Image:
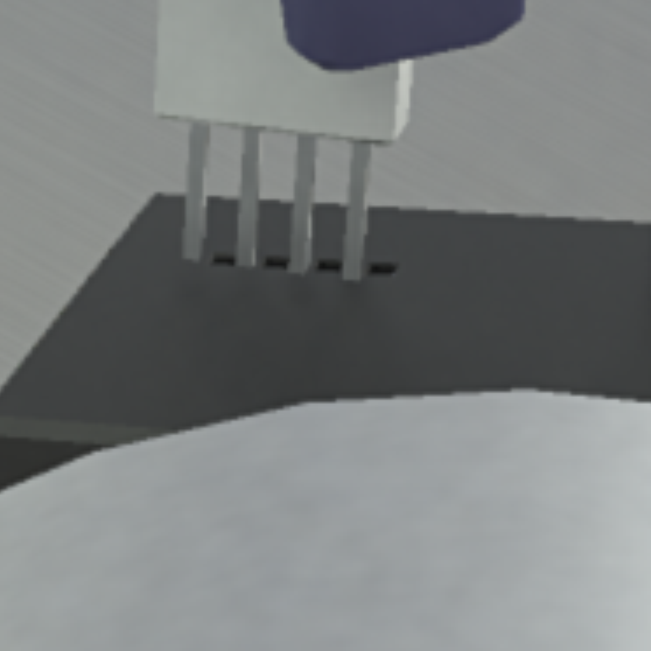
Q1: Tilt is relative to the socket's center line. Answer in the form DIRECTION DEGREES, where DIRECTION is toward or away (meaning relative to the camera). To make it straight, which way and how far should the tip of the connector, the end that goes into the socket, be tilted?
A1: away 3
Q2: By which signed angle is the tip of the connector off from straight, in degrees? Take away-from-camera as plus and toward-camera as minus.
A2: -3°
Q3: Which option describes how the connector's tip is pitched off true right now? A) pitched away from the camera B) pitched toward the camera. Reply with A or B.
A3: B
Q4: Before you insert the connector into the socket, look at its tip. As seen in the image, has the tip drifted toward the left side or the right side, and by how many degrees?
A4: The left side, 5 degrees
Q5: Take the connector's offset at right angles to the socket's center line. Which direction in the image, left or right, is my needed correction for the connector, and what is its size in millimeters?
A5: Right, 1.4 mm
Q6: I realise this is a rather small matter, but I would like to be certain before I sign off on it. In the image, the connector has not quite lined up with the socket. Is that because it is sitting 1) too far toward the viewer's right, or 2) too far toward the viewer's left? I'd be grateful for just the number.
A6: 2
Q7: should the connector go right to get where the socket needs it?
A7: yes
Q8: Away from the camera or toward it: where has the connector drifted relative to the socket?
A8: Toward it
